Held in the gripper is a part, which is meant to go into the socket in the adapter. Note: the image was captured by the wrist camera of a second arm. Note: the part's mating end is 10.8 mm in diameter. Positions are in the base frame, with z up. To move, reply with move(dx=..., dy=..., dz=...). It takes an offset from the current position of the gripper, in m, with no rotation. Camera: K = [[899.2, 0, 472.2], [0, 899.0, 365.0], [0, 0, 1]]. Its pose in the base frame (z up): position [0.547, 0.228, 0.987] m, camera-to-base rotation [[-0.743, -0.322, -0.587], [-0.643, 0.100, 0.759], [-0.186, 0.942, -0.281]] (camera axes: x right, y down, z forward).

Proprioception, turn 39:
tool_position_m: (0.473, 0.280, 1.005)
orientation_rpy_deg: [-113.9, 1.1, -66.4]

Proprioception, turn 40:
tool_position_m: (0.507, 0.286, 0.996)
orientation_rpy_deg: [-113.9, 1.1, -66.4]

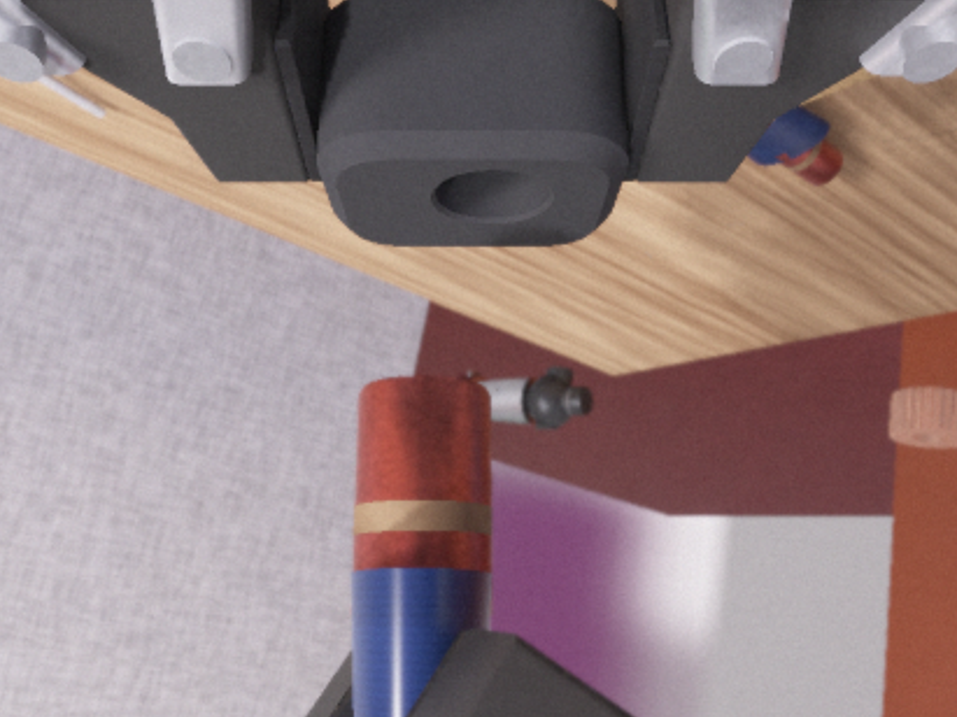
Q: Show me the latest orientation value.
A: [-113.9, 1.1, -66.4]
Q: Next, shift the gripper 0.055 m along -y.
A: move(dx=0.000, dy=-0.055, dz=0.000)
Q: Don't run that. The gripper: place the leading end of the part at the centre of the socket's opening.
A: move(dx=-0.007, dy=0.006, dz=-0.023)
